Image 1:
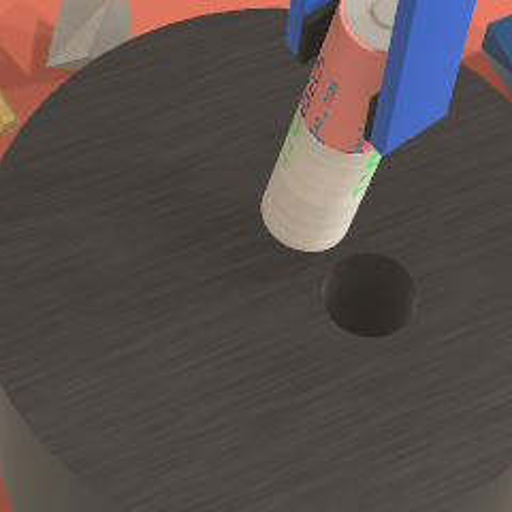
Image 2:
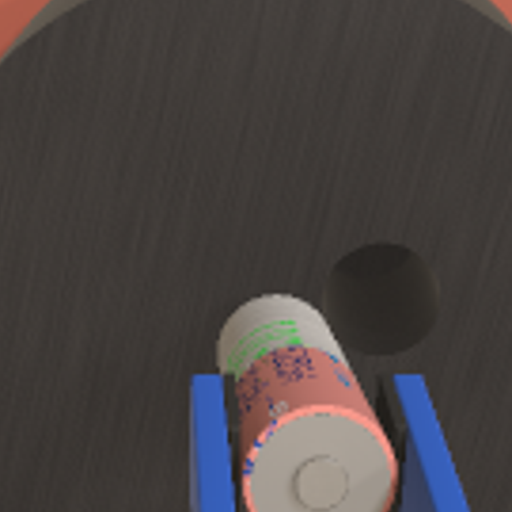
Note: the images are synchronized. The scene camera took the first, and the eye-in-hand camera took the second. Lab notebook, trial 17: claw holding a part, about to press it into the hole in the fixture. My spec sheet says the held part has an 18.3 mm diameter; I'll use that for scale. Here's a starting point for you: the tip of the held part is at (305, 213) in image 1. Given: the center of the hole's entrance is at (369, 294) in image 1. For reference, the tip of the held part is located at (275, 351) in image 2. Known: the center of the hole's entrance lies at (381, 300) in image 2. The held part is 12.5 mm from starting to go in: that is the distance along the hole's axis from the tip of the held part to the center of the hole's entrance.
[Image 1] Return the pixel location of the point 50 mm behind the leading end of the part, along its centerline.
(367, 66)
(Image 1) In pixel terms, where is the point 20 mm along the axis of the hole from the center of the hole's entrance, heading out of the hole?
(379, 244)
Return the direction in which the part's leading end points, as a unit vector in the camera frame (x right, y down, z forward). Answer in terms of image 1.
[-0.26, 0.62, 0.74]
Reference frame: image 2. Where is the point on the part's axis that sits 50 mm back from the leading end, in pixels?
(307, 444)
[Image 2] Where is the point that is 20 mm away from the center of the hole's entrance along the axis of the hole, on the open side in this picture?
(391, 346)
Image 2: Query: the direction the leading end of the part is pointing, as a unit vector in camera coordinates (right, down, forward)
[0.00, -0.20, 0.98]
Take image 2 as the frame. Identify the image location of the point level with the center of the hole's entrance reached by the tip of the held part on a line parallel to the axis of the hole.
(274, 323)
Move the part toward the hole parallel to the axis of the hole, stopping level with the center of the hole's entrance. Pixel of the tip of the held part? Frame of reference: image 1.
(300, 245)
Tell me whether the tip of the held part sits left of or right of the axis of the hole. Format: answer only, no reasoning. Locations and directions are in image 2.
Left
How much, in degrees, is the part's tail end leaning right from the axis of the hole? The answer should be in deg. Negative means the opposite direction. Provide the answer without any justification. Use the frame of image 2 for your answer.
5
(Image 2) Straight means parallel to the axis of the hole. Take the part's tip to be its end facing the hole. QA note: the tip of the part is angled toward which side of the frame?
Left
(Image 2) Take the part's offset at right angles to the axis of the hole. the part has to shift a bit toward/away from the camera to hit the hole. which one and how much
toward, 1.8 mm
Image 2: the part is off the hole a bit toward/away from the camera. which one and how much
away, 1.8 mm
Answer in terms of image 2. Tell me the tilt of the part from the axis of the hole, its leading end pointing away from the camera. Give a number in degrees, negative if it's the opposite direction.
8
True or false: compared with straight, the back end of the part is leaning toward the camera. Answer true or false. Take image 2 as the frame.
true
